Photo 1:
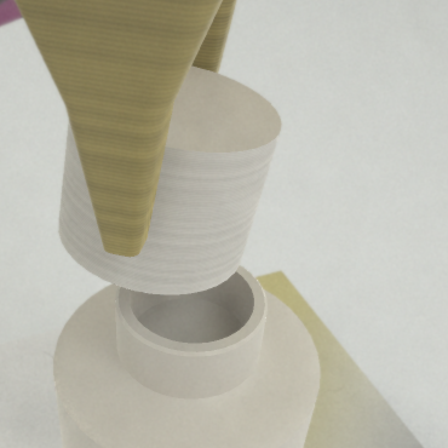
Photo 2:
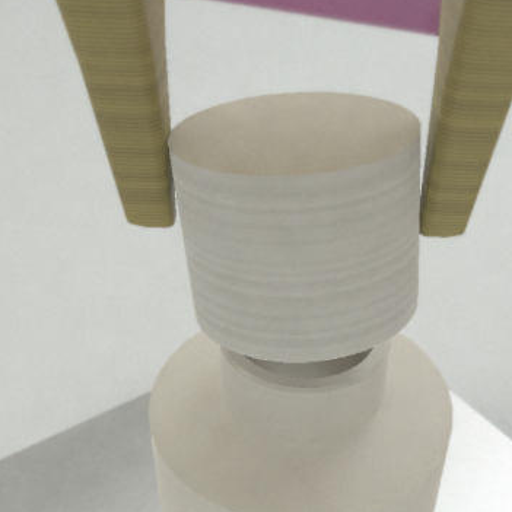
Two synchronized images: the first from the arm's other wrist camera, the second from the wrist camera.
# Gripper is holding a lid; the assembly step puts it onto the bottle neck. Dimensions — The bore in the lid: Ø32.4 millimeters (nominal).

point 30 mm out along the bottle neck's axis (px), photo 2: (311, 180)
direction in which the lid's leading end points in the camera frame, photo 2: [0.04, 0.85, 0.53]
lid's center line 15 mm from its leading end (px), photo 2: (300, 212)
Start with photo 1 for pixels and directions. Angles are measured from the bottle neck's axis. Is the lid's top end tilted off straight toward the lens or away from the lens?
Away from the lens, 4 degrees.
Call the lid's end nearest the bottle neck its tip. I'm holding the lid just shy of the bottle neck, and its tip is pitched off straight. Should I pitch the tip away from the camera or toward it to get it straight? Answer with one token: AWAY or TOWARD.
AWAY
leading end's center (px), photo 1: (152, 235)
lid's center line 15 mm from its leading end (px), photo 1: (165, 167)
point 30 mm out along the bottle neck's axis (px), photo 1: (200, 170)
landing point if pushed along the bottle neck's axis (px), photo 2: (304, 362)
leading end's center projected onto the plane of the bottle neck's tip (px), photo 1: (151, 288)
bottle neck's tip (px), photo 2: (305, 329)
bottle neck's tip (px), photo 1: (192, 296)
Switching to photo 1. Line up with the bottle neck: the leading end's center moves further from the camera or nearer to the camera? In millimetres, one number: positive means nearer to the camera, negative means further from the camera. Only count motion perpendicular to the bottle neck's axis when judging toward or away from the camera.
+2
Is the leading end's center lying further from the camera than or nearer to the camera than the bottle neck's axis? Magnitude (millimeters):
2 mm further
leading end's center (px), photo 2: (306, 299)
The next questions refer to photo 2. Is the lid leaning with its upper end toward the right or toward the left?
Its upper end is leaning toward the left.
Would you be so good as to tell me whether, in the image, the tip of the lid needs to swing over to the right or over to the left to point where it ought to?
It needs to swing 5° over to the left.
